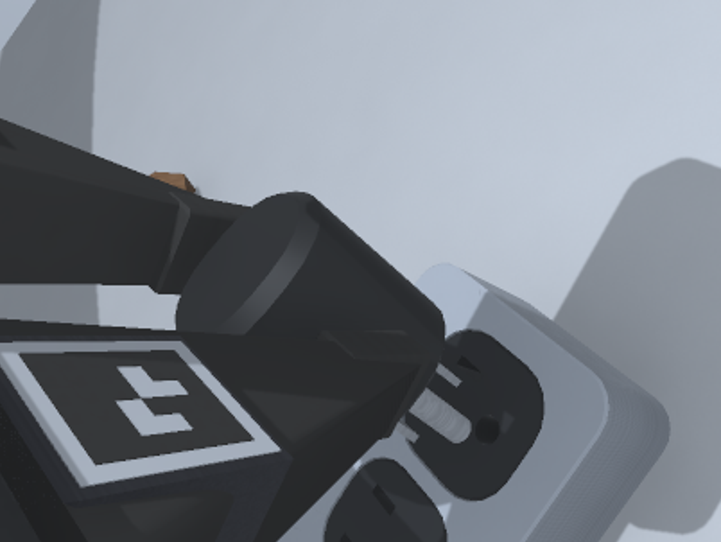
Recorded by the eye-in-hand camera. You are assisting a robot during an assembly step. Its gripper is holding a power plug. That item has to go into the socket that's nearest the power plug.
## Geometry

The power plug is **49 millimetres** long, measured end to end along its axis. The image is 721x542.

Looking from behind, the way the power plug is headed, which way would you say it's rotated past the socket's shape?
Counterclockwise.

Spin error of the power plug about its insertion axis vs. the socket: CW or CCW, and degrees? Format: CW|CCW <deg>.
CCW 6.7

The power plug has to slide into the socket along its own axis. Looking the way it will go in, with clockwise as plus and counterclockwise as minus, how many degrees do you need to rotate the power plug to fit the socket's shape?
+6.7°

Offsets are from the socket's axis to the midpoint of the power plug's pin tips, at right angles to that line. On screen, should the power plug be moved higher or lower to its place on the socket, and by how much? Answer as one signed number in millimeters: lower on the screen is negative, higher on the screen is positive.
+2.0 mm

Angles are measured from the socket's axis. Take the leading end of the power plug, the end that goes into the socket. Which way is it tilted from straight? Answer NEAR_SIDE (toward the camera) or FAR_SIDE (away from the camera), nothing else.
NEAR_SIDE

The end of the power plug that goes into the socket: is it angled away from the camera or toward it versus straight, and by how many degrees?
Toward the camera, 7.3°

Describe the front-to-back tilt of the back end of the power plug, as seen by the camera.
Leaning away from the camera

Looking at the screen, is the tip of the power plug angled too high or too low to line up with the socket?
Too low

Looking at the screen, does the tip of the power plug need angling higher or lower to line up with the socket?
Higher

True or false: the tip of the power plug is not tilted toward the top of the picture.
True

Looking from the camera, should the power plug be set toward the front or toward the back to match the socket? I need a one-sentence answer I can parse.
It should be set toward the back.
